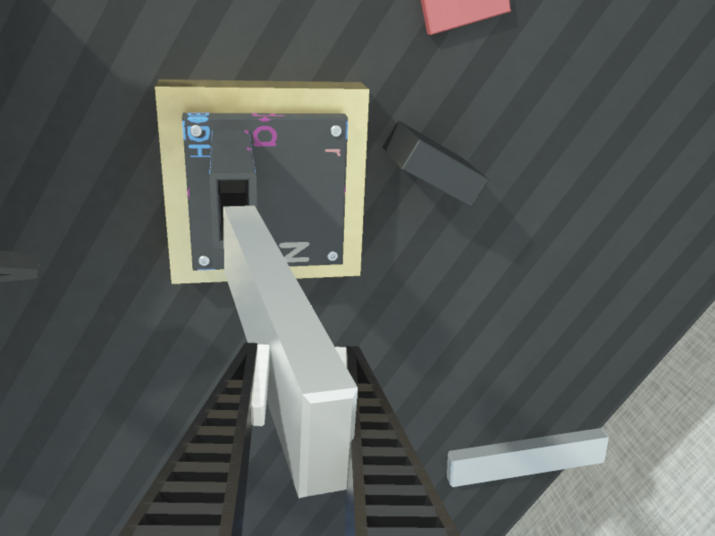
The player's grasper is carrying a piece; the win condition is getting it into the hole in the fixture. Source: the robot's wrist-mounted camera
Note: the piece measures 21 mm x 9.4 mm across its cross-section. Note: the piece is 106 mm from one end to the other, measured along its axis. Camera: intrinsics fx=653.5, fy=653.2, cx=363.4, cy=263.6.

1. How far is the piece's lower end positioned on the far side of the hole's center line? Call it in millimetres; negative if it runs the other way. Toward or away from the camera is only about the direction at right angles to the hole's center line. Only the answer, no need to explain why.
0.0
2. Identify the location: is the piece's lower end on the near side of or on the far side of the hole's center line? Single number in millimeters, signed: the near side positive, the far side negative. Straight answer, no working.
0.0
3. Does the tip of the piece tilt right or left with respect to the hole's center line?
left
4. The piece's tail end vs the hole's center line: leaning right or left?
right
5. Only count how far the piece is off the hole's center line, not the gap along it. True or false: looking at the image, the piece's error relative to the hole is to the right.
True
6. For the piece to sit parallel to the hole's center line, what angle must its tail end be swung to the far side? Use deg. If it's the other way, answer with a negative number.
+2.3
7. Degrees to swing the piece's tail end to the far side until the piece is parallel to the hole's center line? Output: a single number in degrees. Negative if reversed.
+2.3
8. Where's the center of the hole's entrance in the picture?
(234, 211)
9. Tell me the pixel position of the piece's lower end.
(238, 237)
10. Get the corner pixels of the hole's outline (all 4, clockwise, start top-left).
(217, 180), (248, 180), (250, 240), (220, 241)
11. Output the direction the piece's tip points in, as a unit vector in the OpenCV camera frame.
[-0.31, -0.37, 0.88]
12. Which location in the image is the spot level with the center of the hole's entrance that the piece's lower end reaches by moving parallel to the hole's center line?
(237, 211)
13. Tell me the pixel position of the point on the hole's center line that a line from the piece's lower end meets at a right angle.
(235, 237)
